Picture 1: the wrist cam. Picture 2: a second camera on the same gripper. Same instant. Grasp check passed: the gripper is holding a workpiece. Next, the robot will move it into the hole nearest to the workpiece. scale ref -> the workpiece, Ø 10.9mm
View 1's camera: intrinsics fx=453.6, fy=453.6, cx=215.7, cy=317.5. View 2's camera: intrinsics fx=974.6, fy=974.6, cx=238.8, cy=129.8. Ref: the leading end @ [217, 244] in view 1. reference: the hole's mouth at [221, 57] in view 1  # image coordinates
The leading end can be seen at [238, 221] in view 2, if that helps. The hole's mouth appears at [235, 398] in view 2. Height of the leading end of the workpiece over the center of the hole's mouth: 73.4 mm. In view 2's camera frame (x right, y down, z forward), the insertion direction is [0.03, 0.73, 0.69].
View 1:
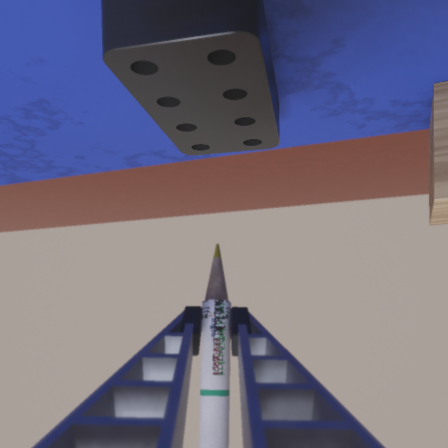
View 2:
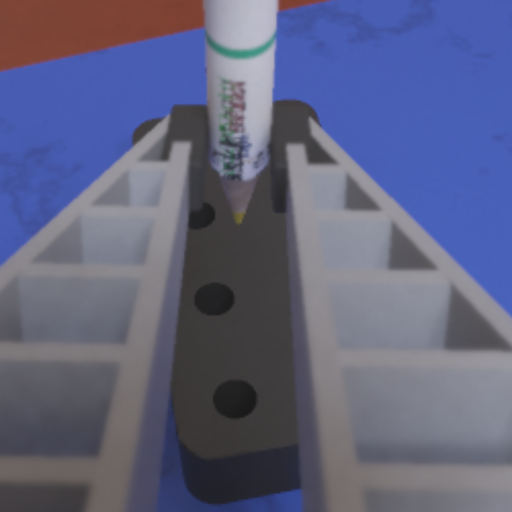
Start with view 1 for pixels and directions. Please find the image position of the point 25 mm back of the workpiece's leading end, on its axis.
[216, 307]
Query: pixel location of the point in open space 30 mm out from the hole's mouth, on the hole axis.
[223, 135]
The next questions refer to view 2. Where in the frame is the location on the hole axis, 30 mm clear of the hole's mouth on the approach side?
[231, 329]
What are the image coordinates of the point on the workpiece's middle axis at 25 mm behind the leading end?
[239, 148]
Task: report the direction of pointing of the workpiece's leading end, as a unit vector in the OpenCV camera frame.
[-0.01, 0.60, 0.80]
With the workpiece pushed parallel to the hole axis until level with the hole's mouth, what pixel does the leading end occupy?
[246, 414]
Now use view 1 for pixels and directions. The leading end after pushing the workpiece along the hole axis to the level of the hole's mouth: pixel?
[213, 51]
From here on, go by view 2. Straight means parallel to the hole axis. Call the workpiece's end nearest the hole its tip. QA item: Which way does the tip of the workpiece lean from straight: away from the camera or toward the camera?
The tip leans 10.0° away from the camera.
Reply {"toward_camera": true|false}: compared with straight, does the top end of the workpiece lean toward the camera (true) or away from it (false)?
{"toward_camera": true}
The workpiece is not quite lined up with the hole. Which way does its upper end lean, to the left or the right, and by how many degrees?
To the right, 1.5°
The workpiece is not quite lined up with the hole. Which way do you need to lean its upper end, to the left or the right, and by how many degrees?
To the left, 1.5°
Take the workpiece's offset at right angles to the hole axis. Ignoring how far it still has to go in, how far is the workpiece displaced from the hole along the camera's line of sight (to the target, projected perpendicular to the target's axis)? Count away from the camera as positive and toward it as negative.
-5 mm
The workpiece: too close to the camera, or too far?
Too close
